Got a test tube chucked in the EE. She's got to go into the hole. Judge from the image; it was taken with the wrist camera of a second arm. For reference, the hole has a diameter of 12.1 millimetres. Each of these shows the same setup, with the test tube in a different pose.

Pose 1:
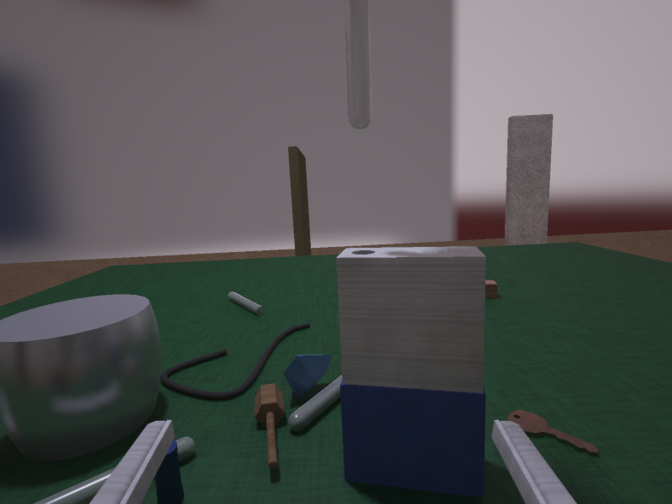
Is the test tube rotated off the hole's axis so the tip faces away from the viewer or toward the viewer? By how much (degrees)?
0 degrees
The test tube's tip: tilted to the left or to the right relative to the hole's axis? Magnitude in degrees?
0 degrees
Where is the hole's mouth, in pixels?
[363, 252]
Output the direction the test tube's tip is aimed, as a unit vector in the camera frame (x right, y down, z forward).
[0.04, 0.98, 0.17]
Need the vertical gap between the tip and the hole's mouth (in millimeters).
60.3 mm

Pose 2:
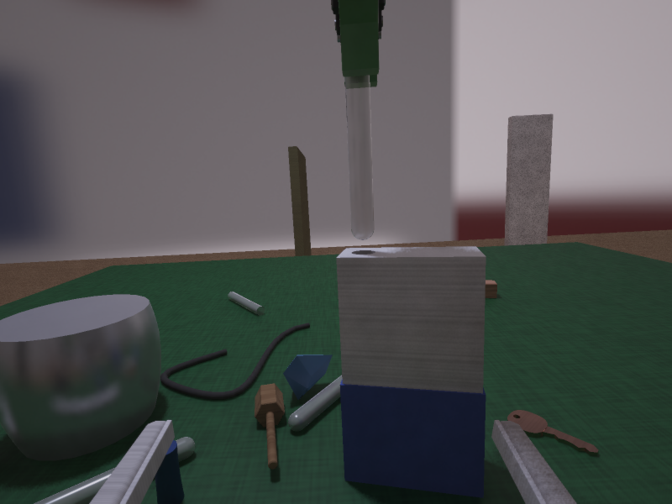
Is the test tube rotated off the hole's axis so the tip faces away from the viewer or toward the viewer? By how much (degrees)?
0 degrees
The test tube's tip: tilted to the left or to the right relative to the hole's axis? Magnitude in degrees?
0 degrees
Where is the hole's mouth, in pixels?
[363, 252]
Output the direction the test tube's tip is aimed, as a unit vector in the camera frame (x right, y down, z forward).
[0.05, 0.98, 0.17]
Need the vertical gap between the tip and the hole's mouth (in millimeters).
6.4 mm

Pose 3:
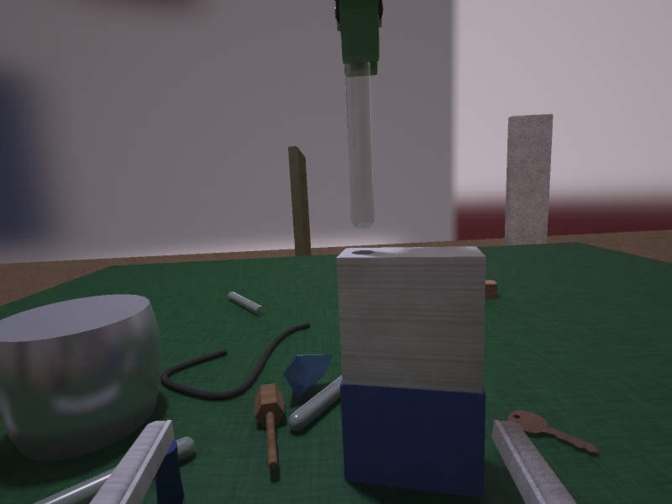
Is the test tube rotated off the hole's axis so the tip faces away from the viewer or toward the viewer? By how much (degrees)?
0 degrees
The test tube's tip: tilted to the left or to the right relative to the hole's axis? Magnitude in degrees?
0 degrees
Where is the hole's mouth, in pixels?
[363, 252]
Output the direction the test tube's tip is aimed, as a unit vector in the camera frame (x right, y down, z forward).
[0.05, 0.98, 0.17]
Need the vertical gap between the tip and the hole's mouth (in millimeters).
11.9 mm

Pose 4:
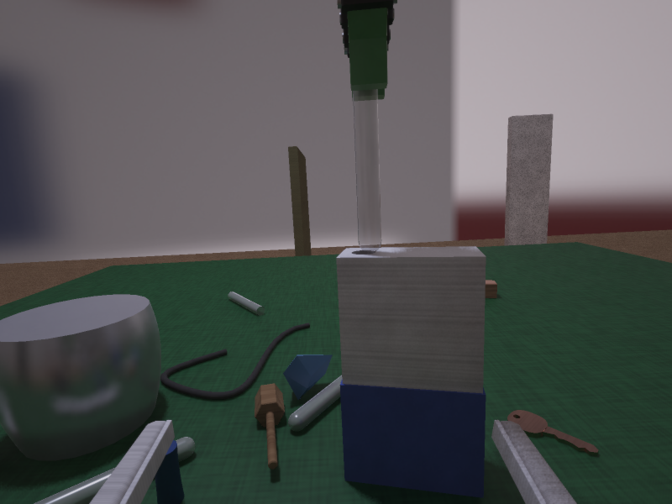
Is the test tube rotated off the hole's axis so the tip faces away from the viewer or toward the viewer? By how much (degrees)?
Toward, 1 degree
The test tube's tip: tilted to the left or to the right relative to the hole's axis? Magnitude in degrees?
0 degrees
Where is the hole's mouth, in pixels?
[363, 252]
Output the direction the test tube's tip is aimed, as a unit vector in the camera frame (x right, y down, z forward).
[0.05, 0.99, 0.15]
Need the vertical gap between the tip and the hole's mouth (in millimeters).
0.2 mm
